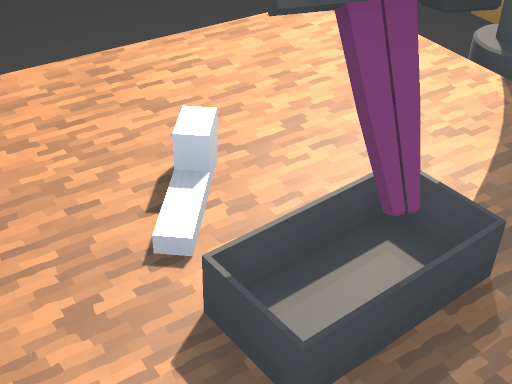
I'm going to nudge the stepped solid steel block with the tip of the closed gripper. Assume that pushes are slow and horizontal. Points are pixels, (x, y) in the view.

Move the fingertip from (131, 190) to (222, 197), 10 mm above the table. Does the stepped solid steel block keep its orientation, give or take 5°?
No.
